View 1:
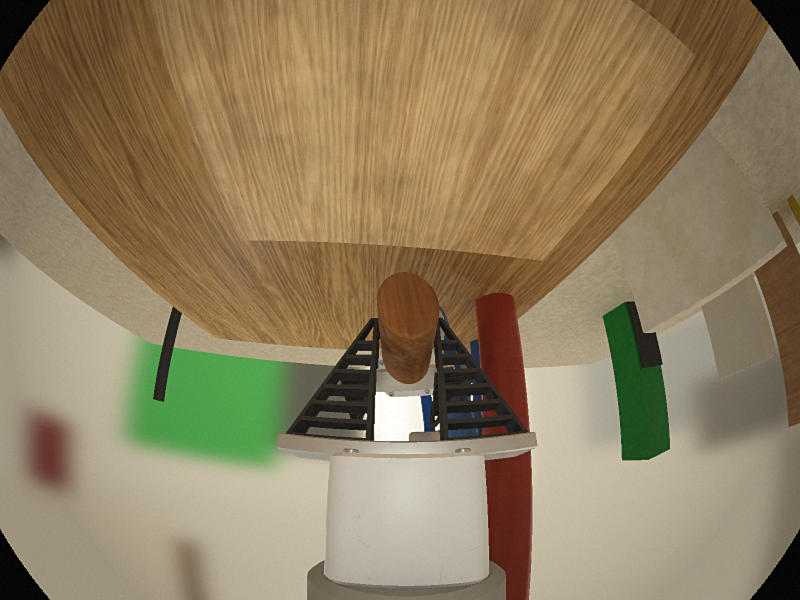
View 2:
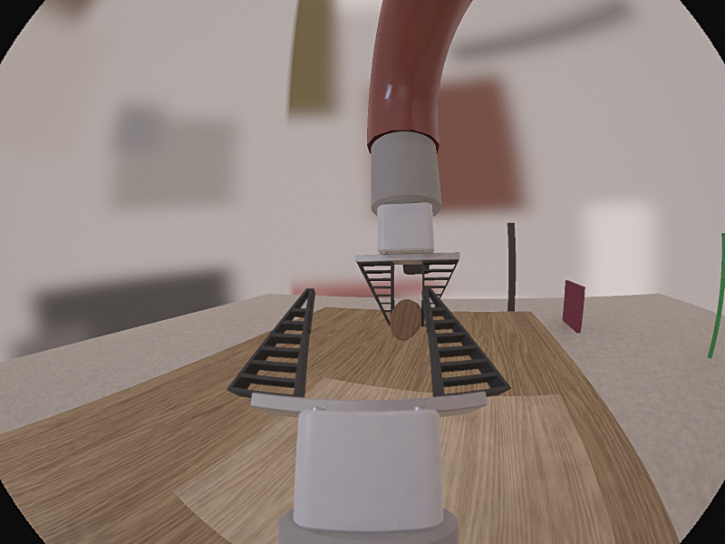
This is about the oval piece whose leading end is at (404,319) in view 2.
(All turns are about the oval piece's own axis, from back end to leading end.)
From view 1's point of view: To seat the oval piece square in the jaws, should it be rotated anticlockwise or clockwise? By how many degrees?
clockwise, 9.4°

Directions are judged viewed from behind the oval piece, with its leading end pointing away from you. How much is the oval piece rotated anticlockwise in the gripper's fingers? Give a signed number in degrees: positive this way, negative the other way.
9.4

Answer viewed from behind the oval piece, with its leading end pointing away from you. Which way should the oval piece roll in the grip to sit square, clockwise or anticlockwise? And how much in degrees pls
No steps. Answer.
clockwise, 9.4°

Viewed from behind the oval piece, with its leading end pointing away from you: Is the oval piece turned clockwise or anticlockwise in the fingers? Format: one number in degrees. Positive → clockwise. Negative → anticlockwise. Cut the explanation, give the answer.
-9.4
